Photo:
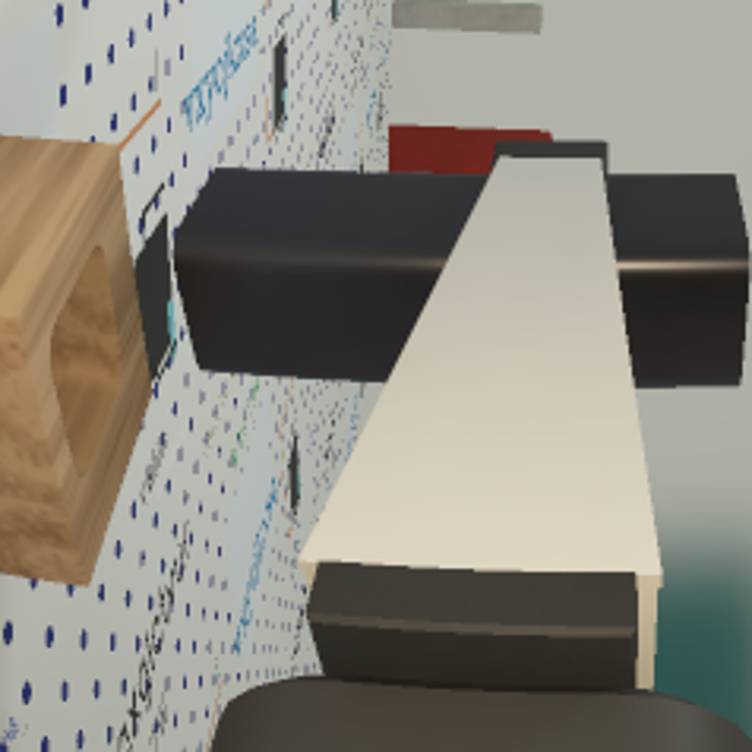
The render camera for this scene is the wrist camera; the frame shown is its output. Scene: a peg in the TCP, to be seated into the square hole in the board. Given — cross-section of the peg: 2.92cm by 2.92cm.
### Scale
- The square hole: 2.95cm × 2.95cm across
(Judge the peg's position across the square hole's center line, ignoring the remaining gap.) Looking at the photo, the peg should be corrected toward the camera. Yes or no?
Yes
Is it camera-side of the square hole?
No.
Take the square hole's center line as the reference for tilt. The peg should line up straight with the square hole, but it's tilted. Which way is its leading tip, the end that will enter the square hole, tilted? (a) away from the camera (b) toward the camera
a
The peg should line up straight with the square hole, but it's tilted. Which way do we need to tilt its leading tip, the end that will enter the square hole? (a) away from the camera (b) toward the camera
b
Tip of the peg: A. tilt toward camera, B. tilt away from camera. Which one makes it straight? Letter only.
A
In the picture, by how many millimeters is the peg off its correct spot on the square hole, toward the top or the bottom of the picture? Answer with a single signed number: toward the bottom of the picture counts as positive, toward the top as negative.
-17.2 mm
